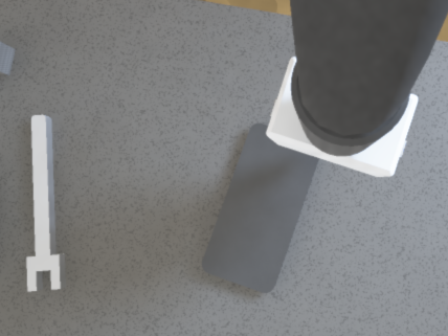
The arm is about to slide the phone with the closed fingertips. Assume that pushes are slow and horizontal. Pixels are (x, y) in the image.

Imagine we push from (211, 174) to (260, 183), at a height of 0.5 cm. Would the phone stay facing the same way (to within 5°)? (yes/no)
no
